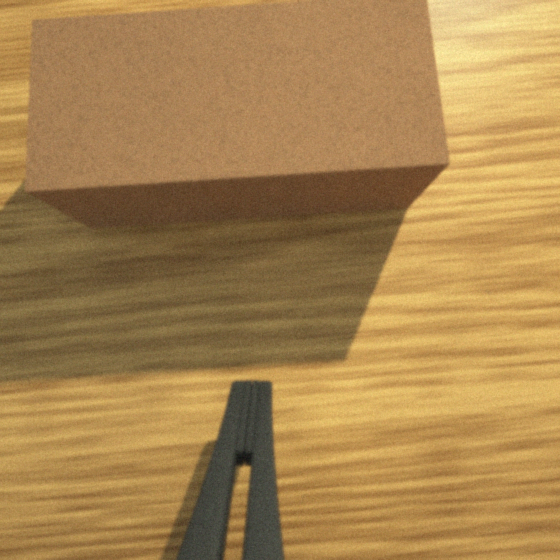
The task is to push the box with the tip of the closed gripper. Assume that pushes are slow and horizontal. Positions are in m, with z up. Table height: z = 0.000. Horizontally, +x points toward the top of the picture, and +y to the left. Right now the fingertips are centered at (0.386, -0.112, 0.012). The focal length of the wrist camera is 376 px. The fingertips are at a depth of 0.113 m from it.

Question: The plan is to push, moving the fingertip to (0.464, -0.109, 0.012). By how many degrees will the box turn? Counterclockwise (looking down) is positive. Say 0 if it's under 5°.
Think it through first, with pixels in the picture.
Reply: The push goes from (252, 386) to (244, 145).
In the picture, it goes mostly up.
The center of mass is at (240, 123). Projected to the push's height, it's at (242, 132).
The push's line passes through the center of mass.
Pushing up, through the center of mass, slides it with almost no turn.
Answer: 0
